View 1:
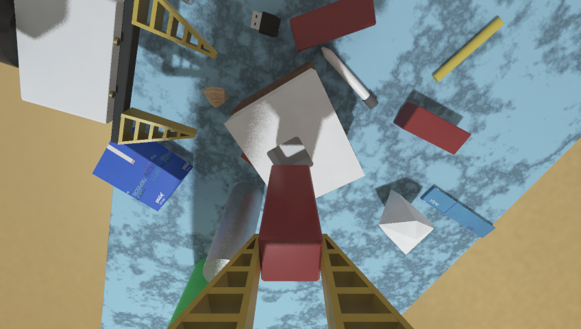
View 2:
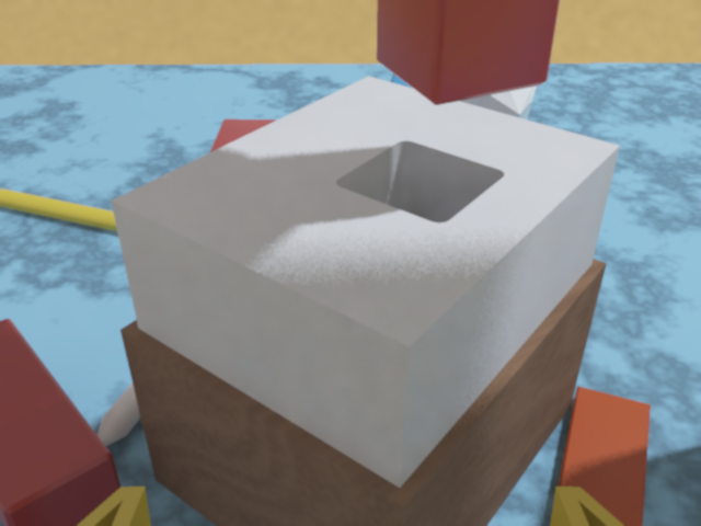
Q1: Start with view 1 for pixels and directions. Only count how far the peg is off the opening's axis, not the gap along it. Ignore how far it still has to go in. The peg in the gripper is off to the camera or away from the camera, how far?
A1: Away from the camera, 7.2 mm.

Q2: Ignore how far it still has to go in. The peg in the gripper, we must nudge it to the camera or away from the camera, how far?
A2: To the camera, 7.2 mm.

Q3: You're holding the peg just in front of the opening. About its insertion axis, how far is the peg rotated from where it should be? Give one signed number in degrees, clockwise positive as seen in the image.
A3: +29°

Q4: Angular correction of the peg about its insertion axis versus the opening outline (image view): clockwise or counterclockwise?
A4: counterclockwise
